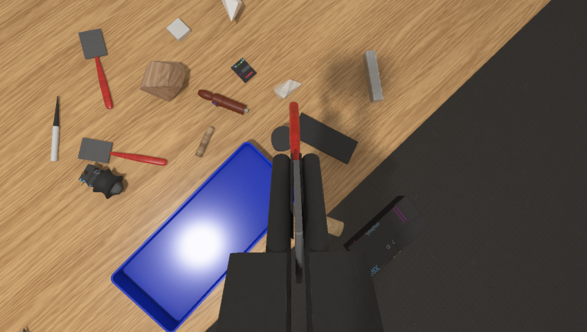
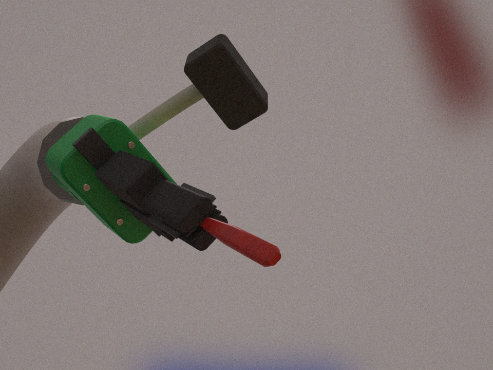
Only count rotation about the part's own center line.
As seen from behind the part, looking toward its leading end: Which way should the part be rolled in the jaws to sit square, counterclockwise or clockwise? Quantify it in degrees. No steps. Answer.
0°
